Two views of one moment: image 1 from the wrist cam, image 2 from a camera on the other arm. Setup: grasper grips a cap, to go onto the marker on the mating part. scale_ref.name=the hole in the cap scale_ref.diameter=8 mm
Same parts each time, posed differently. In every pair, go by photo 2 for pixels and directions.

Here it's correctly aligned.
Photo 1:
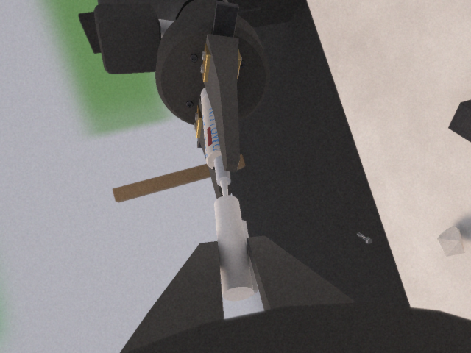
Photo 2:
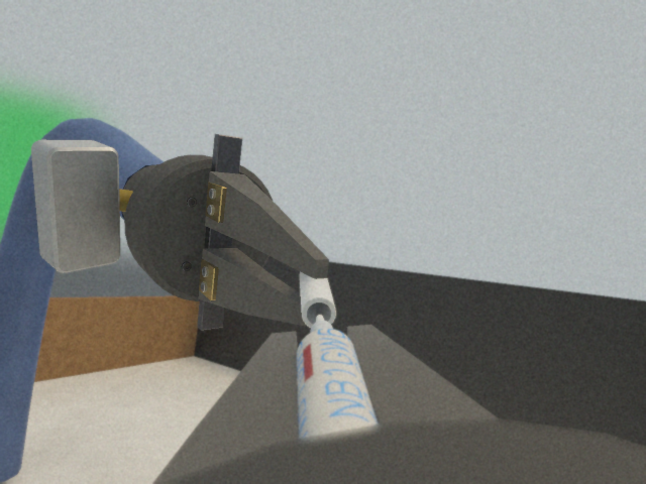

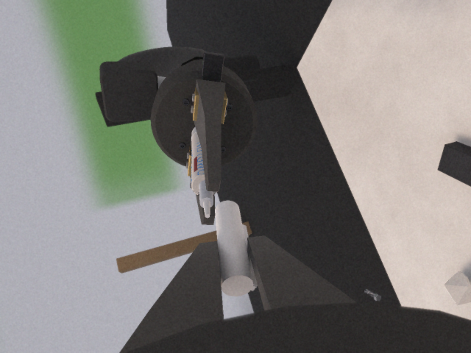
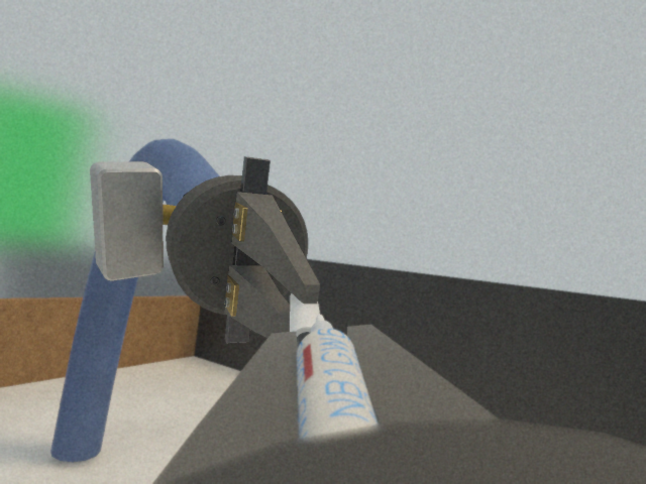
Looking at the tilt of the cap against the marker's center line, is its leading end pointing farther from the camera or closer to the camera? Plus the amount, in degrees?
0°

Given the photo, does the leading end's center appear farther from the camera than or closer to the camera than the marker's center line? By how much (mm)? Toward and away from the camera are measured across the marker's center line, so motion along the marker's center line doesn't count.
Farther, 8.3 mm
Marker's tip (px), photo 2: x=319, y=318

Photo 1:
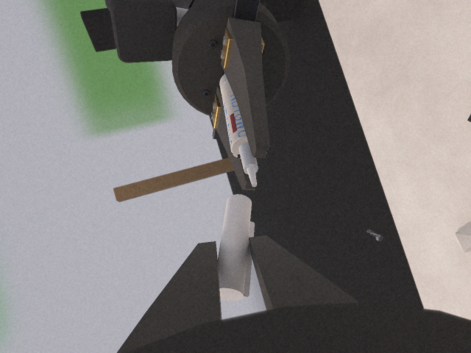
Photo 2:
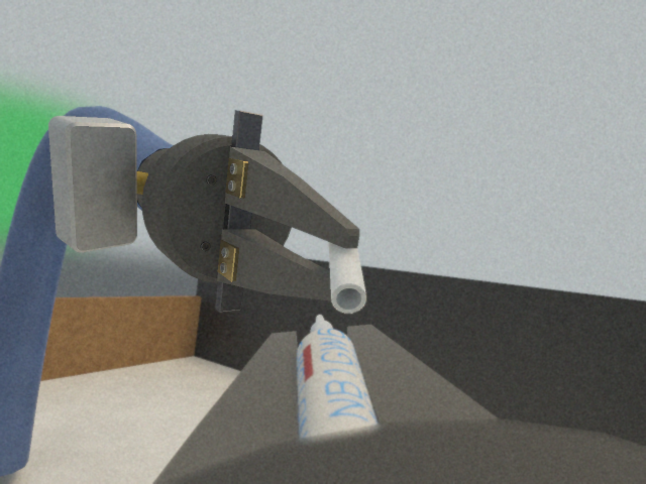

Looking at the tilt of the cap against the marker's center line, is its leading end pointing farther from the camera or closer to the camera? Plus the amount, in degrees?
Farther, 11°

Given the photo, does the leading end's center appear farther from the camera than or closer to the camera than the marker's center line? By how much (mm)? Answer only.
Closer, 3.1 mm
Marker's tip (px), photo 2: x=319, y=318

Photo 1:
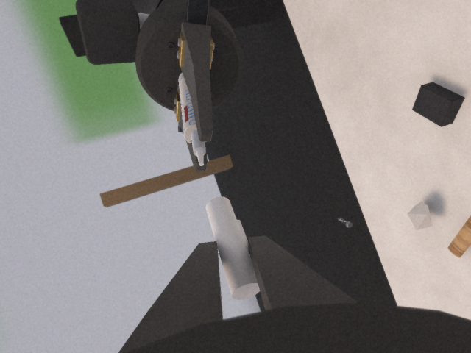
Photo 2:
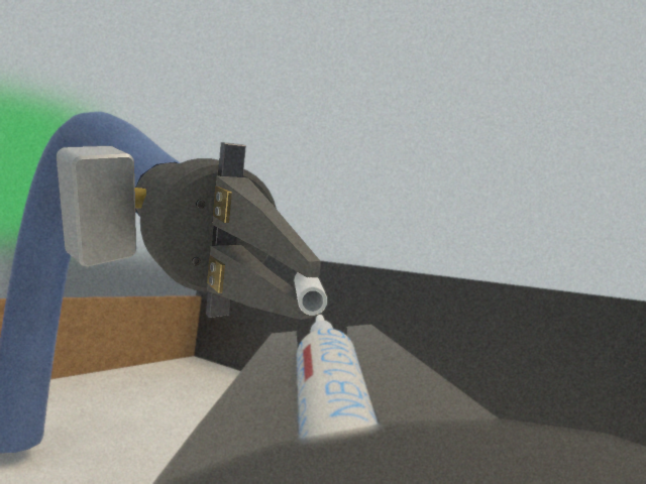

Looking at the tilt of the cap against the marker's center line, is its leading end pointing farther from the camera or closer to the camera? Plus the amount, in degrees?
Closer, 6°

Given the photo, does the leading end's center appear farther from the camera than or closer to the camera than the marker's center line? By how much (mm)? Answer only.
Farther, 4.5 mm
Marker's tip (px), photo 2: x=319, y=318

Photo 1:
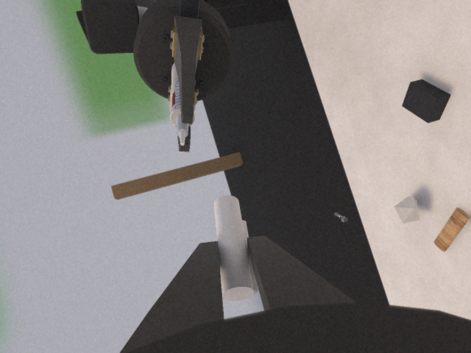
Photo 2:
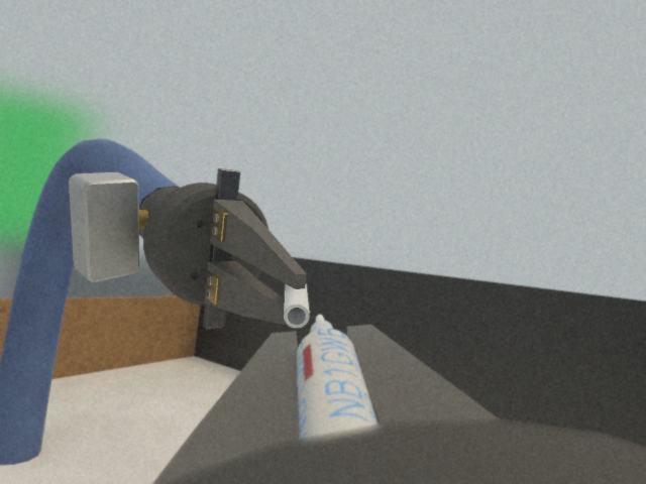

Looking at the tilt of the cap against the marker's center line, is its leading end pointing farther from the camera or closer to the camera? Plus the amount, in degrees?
0°

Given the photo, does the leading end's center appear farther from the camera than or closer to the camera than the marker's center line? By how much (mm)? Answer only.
Farther, 18.8 mm
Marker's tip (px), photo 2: x=319, y=318

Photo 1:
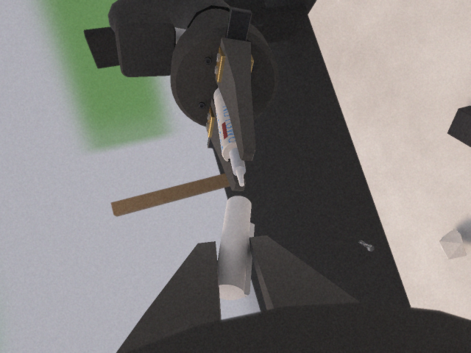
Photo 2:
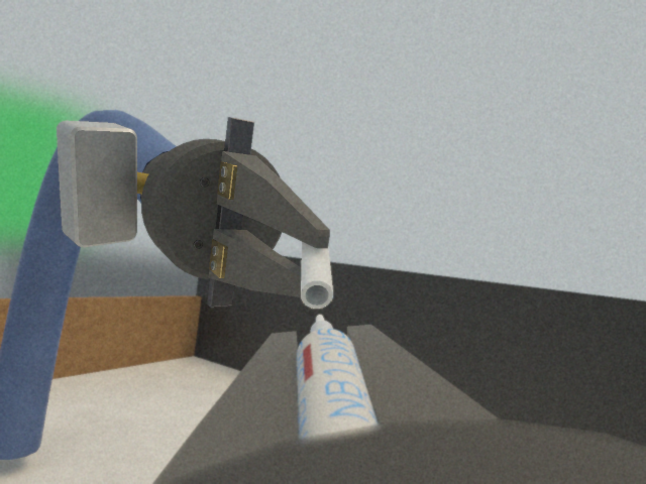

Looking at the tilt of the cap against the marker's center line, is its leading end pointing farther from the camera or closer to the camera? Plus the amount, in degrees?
Farther, 12°

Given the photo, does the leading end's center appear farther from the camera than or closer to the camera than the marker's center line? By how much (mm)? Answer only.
Closer, 3.1 mm
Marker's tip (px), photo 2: x=319, y=318
